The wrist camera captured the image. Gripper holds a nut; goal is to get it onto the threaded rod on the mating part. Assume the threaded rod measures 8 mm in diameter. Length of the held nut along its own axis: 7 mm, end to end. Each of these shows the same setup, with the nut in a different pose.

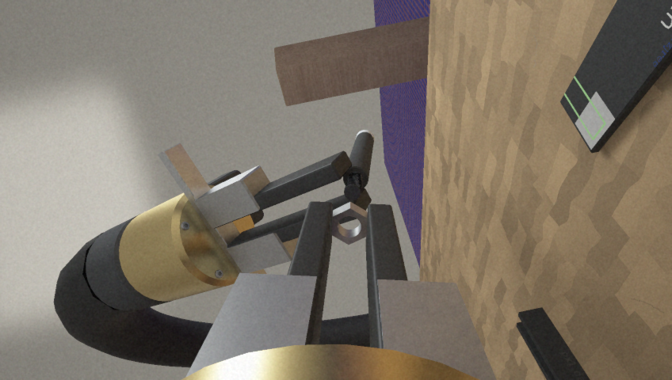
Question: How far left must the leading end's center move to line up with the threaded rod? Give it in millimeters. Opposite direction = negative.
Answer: 1.4
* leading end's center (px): (349, 219)

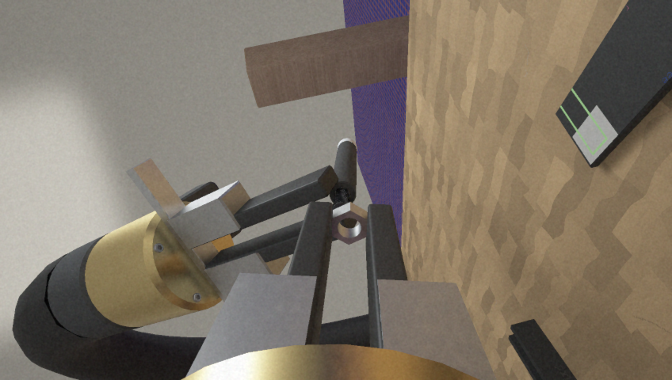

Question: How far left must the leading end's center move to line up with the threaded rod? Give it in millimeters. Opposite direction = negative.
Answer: 3.6
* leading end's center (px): (349, 218)

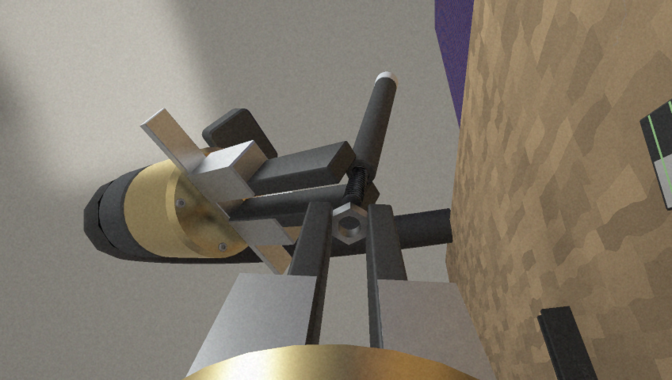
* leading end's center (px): (349, 219)

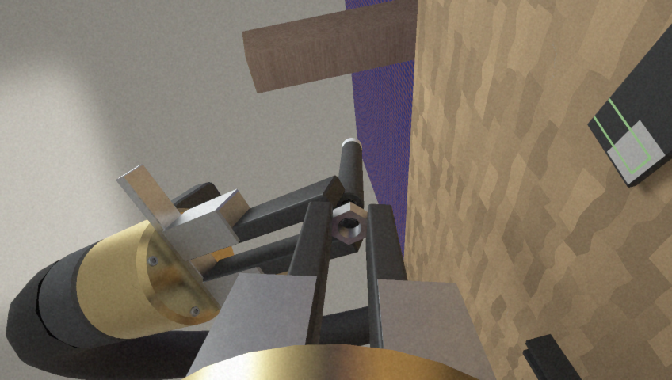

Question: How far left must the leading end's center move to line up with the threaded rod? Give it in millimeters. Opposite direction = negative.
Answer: 0.3
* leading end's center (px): (349, 218)

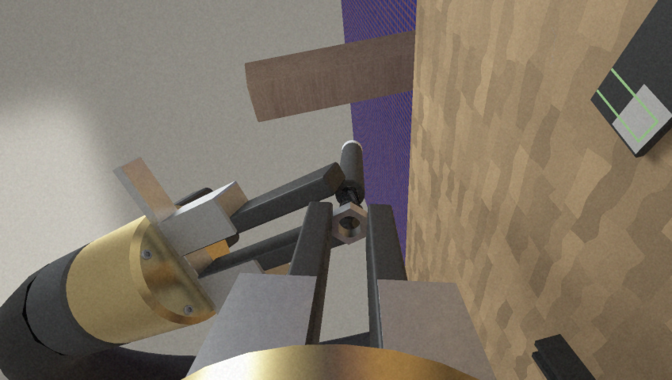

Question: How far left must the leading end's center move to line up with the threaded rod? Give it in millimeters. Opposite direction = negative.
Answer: 0.3
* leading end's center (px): (349, 219)
